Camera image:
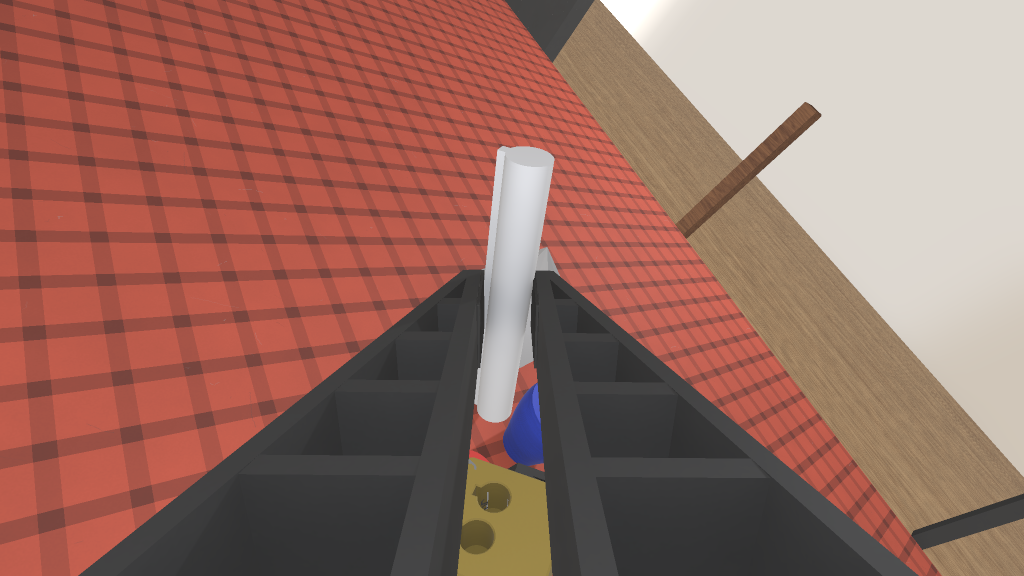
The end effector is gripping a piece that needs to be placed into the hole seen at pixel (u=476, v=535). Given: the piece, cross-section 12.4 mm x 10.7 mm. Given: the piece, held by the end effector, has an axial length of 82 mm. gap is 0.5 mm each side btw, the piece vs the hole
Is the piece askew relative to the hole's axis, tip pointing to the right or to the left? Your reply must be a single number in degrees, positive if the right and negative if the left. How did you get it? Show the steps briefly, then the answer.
Tip at (494, 408)
50 mm back along its center line: (512, 277)
If it were straight, that would be at (499, 273)
The difference has a component of 13.2 px to the right
At about 3.98 px/mm, that's 13.2 / 3.98 = 3.3 mm
Its rear end leans asin(3.3 / 50) = 4° that way, so its tip points to the left
Answer: -4

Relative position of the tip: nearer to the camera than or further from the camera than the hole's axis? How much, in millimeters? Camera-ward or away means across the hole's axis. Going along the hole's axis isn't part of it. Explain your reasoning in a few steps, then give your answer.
Tip at (494, 408), hole at (476, 535)
Gap along the axis ≈ 43.7 mm
Pushed straight in, it lands at (491, 492)
Its miss has a component of 43.6 px further from the camera
Scale that way ≈ 2.71 px/mm
Offset = 43.6 / 2.71 = 16.1 mm
Answer: 16.1 mm further

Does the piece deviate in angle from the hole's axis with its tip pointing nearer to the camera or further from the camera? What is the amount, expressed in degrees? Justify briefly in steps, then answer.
Tip at (494, 408)
50 mm back along its center line: (512, 277)
If it were straight, that would be at (499, 273)
The difference has a component of 2.6 px nearer to the camera
At about 2.25 px/mm, that's 2.6 / 2.25 = 1.2 mm
Its rear end leans asin(1.2 / 50) = 1° that way, so its tip points further from the camera
Answer: 1° further

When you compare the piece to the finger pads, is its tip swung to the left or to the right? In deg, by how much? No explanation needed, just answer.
6° left

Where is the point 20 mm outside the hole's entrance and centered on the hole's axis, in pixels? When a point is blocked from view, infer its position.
(476, 500)

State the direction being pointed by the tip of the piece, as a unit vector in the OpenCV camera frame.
[-0.11, 0.79, 0.60]

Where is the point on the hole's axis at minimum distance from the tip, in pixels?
(477, 452)
